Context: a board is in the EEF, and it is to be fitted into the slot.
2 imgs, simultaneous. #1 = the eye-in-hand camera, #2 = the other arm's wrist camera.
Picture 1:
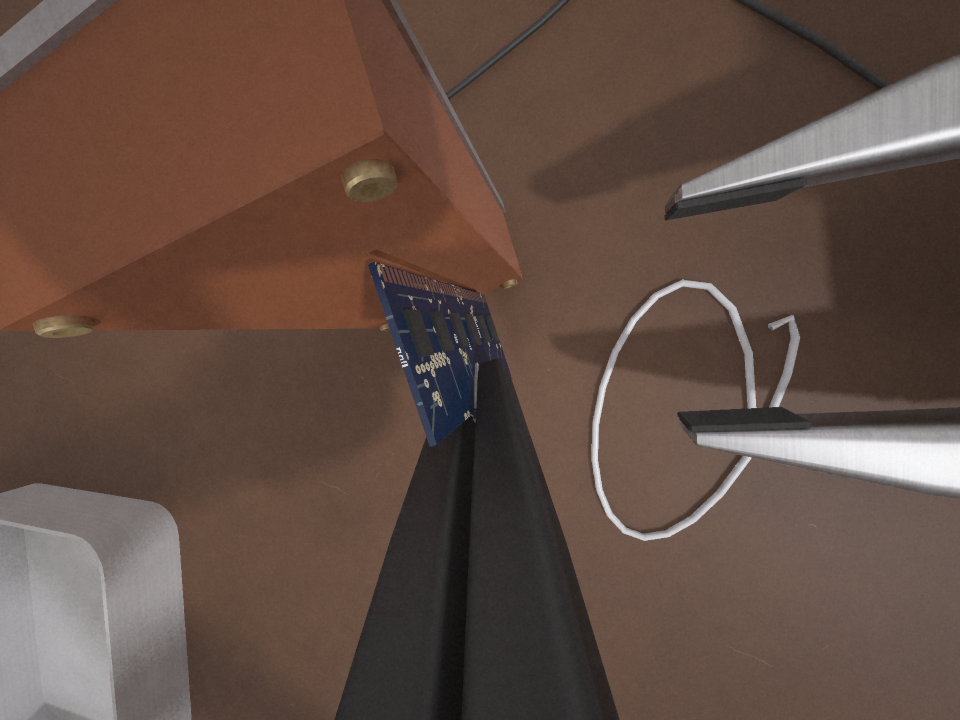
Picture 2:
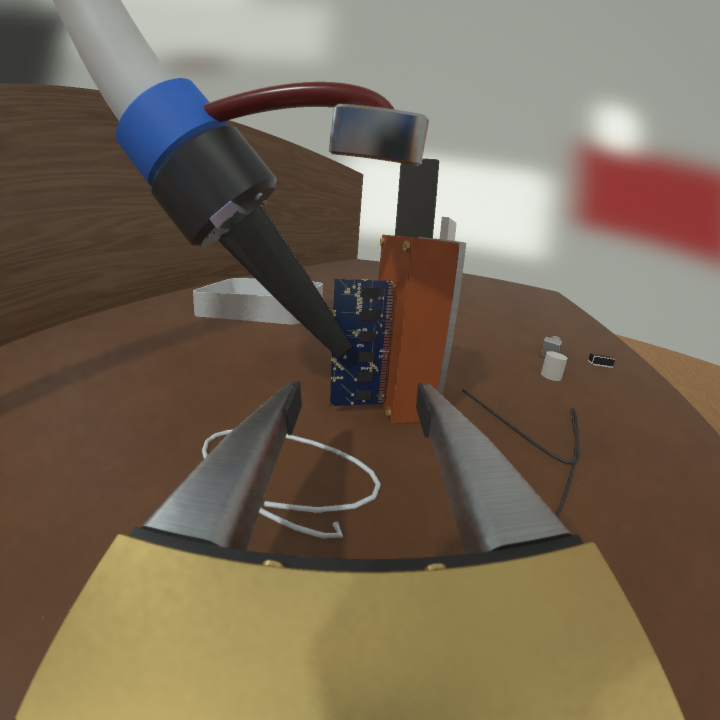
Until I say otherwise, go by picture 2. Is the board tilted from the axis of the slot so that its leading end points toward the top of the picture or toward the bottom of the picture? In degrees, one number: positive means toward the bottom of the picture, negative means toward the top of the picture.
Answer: -1

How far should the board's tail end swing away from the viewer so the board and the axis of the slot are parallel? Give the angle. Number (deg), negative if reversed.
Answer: 1

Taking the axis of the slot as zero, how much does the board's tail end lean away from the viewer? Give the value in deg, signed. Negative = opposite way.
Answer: -1

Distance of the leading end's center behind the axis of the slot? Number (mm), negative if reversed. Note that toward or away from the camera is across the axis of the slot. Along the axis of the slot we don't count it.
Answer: 0

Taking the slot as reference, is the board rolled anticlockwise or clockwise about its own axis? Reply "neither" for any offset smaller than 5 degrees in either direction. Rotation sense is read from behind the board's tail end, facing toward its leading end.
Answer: neither

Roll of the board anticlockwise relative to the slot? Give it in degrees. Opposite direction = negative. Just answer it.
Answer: 1

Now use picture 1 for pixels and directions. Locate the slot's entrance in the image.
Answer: (445, 279)

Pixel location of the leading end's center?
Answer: (447, 284)

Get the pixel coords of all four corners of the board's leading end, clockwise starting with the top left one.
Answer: (373, 265), (379, 262), (482, 293), (479, 295)

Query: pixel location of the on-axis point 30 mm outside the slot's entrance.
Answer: (474, 372)

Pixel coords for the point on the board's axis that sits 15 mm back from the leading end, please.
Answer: (462, 330)

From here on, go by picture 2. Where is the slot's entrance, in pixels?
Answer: (391, 345)

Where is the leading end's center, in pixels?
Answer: (388, 345)

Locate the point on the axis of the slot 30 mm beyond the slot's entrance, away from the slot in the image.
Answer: (346, 345)

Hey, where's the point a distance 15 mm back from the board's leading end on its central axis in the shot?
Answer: (366, 345)

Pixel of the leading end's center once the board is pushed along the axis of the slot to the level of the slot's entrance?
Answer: (391, 345)

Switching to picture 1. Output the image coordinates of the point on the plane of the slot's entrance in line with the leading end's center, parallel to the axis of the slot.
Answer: (445, 279)

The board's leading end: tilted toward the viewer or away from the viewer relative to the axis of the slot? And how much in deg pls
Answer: 0 degrees
